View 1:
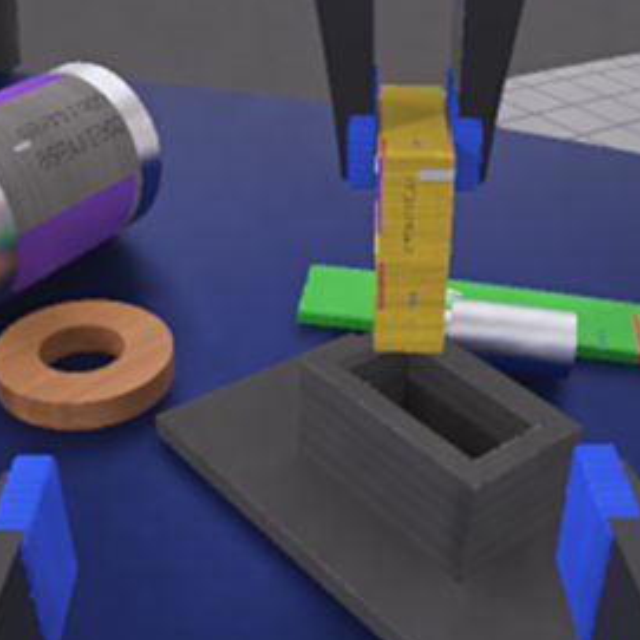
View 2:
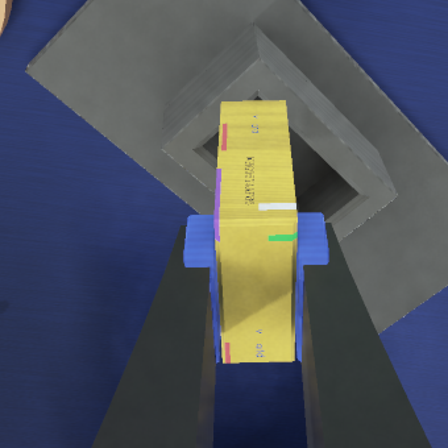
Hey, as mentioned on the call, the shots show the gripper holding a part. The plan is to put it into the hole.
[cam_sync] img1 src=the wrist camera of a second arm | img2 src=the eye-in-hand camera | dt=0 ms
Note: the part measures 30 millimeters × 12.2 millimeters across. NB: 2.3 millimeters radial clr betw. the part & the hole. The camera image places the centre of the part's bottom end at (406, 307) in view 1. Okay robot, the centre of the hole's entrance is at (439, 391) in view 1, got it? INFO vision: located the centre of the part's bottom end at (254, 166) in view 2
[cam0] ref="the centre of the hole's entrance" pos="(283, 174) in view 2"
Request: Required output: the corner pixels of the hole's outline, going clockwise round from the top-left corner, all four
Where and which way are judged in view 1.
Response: (346, 363), (409, 336), (536, 420), (475, 454)
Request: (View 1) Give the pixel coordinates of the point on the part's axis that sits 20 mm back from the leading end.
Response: (410, 215)
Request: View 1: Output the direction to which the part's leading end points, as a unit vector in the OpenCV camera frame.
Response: [0.01, 0.75, 0.66]
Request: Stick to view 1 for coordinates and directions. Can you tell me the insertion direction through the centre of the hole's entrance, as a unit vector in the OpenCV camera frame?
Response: [-0.05, 0.78, 0.63]
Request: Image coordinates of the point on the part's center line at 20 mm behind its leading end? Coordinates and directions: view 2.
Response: (255, 225)
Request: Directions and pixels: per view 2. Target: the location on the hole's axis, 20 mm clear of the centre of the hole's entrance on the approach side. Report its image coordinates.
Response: (294, 223)
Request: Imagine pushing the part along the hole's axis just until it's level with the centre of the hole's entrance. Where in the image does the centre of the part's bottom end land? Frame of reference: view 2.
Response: (250, 138)
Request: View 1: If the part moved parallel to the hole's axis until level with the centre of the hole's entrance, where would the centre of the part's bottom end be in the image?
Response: (401, 361)
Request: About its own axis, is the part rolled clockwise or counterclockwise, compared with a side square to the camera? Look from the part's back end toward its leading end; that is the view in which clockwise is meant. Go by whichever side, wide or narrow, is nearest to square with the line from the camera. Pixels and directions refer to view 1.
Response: counterclockwise
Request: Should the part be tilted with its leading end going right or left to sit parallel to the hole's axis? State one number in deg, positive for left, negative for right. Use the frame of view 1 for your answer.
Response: +3
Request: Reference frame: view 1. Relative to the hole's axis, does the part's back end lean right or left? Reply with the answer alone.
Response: left
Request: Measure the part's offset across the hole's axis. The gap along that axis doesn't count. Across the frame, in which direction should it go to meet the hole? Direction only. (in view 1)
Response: right
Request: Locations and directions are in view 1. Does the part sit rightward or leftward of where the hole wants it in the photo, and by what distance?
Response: Leftward, 8.1 mm
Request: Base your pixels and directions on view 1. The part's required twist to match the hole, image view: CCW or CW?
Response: CCW
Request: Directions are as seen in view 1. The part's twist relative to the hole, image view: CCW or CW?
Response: CW
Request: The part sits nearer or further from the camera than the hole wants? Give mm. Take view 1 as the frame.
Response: Further, 8.4 mm.
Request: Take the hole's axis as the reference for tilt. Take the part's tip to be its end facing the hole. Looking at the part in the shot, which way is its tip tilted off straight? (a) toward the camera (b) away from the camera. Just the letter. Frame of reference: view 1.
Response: b
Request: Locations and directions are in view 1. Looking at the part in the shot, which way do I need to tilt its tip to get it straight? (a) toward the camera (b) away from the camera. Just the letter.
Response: a
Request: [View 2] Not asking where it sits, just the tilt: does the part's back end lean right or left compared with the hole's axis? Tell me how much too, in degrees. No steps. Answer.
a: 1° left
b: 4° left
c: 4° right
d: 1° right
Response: b
